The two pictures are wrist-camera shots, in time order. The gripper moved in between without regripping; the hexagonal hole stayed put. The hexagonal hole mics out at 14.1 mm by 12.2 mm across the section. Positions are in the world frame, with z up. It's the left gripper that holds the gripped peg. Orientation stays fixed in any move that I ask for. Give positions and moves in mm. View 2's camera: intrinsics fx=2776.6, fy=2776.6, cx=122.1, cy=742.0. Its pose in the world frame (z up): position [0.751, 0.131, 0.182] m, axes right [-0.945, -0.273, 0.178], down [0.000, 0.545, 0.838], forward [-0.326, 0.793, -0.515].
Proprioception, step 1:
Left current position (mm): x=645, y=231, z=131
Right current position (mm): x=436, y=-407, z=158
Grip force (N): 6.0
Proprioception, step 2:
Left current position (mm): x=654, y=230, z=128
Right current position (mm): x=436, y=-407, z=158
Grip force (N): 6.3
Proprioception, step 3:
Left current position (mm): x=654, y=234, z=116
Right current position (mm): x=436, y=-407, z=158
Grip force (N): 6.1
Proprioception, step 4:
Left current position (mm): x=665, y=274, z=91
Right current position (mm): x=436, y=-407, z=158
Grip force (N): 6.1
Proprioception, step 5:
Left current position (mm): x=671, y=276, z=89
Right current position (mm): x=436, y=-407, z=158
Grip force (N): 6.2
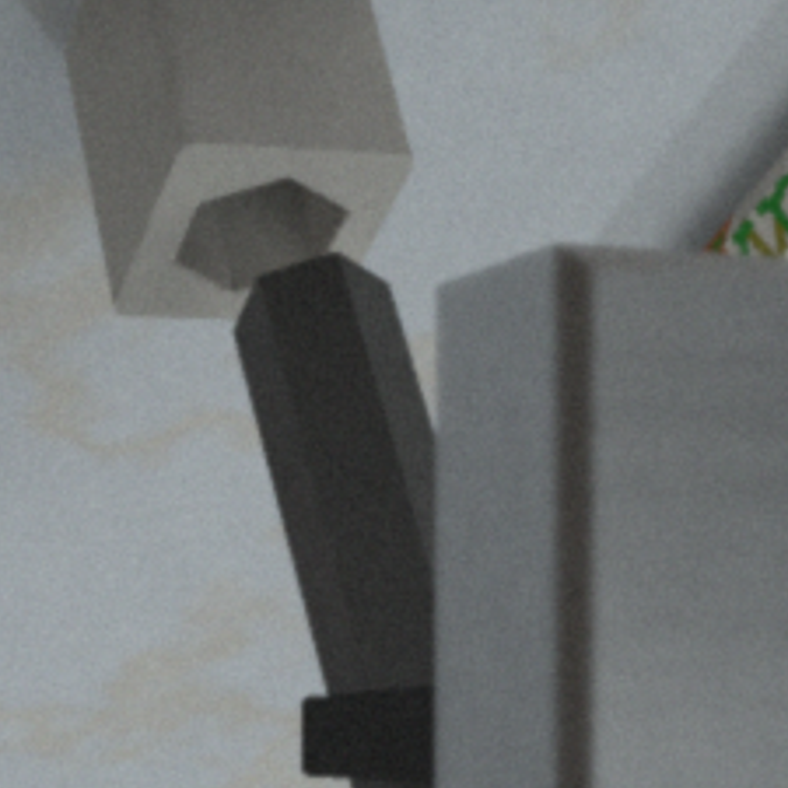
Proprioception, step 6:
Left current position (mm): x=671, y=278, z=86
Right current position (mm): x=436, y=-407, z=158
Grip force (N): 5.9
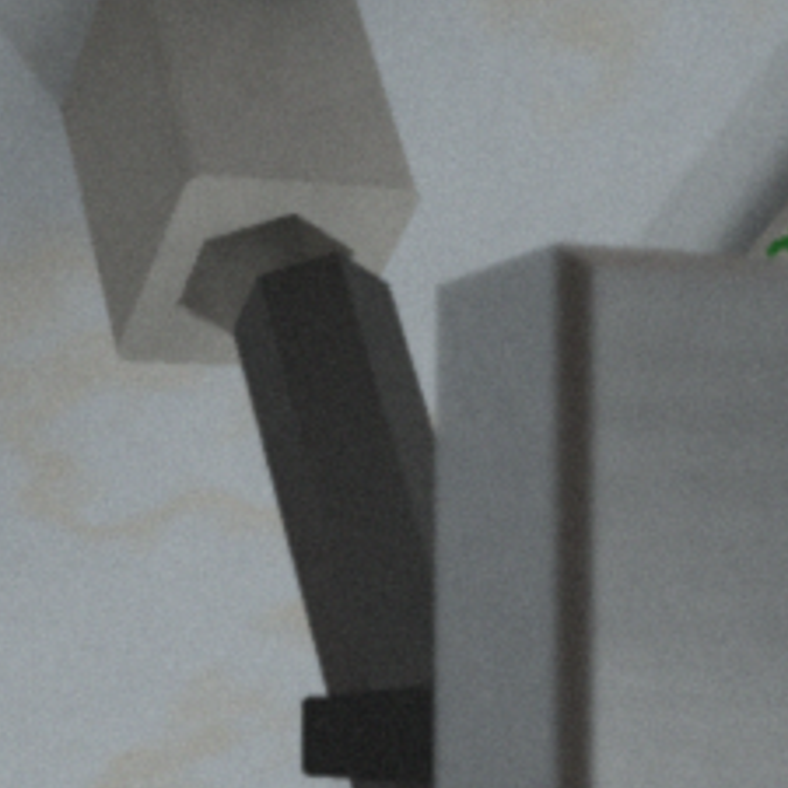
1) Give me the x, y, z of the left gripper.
x=671, y=278, z=86

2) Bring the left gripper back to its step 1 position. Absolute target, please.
x=645, y=231, z=131

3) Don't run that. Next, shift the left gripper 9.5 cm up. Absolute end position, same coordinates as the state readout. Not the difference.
x=671, y=278, z=181
